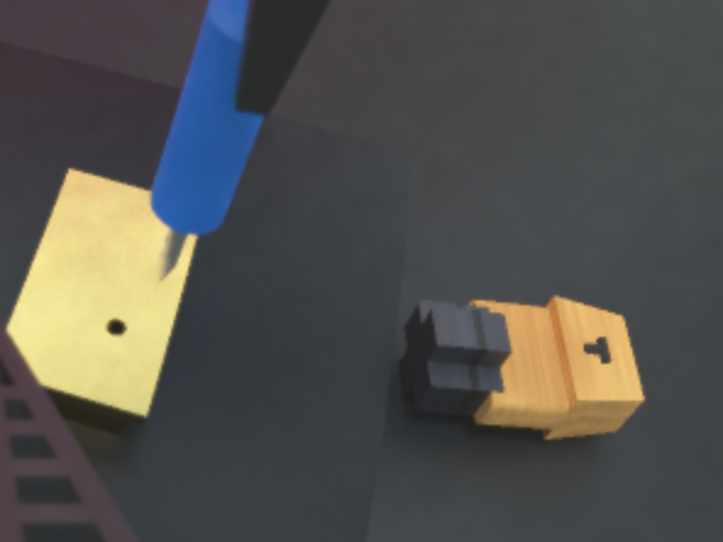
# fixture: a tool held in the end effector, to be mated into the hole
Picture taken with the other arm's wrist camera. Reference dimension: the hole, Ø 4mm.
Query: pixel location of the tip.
x=160, y=280

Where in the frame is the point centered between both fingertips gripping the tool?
x=251, y=65

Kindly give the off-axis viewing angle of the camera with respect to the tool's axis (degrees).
39.2°

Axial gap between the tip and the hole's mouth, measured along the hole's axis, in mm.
23 mm

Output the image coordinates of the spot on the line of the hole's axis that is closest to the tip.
x=135, y=252

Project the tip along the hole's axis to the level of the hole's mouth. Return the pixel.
x=138, y=353

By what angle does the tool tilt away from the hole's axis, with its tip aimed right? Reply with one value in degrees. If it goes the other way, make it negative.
-2.5

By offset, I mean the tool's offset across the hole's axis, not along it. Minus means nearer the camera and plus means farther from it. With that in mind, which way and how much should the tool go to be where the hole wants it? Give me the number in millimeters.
+5 mm

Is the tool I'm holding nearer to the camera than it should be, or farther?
It's nearer than it should be.
